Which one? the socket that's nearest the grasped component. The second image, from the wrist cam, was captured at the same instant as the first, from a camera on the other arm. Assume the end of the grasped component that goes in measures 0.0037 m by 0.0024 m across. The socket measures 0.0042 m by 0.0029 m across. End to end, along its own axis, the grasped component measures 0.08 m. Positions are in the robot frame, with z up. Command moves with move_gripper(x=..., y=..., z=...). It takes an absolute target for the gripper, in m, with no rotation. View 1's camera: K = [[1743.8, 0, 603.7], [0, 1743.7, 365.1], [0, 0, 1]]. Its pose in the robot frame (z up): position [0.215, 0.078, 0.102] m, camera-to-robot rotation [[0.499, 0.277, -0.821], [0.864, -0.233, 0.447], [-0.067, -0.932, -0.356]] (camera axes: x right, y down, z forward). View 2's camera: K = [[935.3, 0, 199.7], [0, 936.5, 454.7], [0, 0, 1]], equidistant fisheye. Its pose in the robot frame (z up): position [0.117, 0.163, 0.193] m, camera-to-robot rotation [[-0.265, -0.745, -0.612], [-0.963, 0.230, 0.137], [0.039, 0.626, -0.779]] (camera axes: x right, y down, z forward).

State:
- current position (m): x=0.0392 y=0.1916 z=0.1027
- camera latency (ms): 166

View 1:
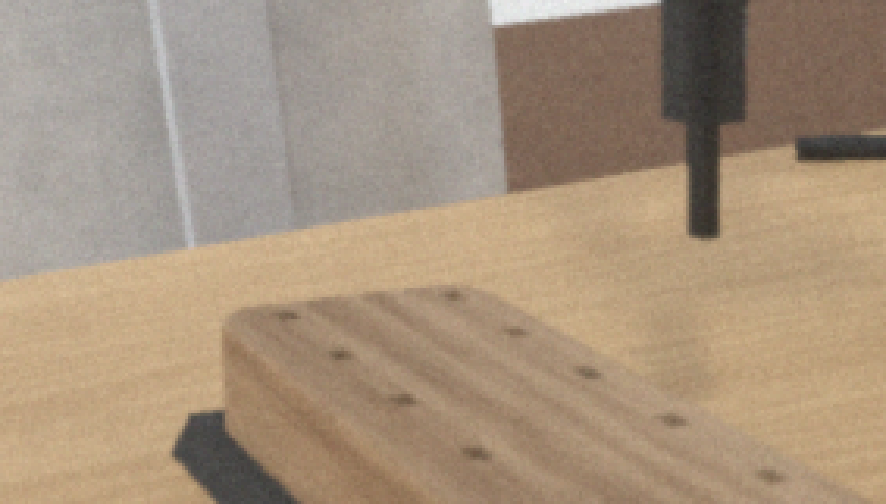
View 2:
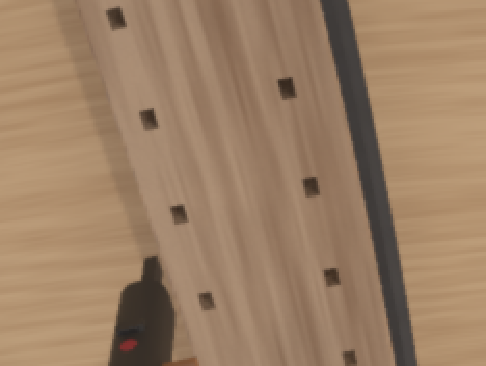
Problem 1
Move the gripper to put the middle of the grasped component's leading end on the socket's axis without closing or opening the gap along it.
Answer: move_gripper(x=0.0372, y=0.1896, z=0.1029)
